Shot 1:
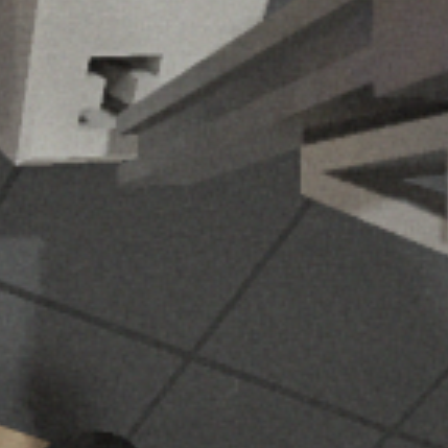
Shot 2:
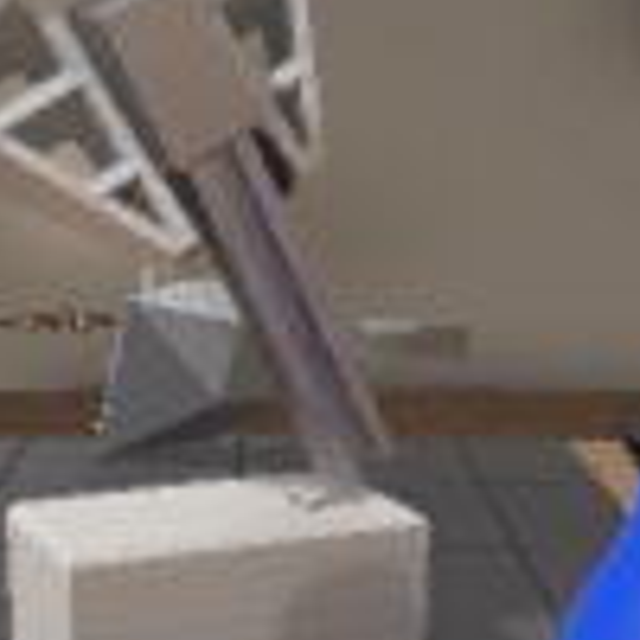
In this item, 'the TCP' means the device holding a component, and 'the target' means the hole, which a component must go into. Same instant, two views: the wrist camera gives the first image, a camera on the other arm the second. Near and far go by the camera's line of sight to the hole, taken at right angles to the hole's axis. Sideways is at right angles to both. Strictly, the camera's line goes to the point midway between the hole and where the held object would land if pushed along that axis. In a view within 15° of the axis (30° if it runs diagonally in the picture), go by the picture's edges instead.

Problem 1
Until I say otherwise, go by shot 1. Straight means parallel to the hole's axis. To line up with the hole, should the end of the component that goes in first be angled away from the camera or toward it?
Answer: toward
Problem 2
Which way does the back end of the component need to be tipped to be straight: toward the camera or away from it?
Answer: The back end needs to be tipped away from the camera.
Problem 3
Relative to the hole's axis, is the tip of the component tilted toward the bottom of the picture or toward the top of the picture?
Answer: down
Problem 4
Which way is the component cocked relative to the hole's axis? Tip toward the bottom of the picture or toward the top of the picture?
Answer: down
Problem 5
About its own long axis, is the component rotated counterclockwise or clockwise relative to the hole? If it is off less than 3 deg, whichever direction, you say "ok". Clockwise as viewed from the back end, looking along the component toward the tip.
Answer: ok
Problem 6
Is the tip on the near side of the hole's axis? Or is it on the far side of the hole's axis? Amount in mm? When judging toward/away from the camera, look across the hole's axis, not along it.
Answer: 6.9 mm to the far side
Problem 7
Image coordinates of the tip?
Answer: (151, 150)
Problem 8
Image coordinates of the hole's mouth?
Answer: (118, 93)
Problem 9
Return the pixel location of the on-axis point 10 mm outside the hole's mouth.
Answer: (153, 113)
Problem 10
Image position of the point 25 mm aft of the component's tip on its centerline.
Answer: (247, 105)
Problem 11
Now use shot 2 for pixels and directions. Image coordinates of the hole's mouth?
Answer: (325, 501)
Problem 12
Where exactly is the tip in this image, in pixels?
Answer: (355, 462)
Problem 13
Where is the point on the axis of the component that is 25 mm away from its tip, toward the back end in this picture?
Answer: (290, 324)
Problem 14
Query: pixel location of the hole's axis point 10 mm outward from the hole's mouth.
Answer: (326, 434)
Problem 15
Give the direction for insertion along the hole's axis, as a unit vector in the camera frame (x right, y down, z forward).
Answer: [0.02, 0.94, 0.34]
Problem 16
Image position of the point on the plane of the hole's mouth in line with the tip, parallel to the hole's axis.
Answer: (354, 490)
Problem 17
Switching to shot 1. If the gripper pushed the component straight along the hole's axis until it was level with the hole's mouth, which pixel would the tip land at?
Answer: (137, 141)
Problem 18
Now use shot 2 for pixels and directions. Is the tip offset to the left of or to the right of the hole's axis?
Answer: right
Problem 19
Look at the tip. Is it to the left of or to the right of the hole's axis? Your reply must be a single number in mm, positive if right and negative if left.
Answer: 4.3
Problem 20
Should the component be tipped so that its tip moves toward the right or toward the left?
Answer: Its tip should move toward the left.
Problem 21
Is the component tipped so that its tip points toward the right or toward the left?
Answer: Its tip points toward the right.
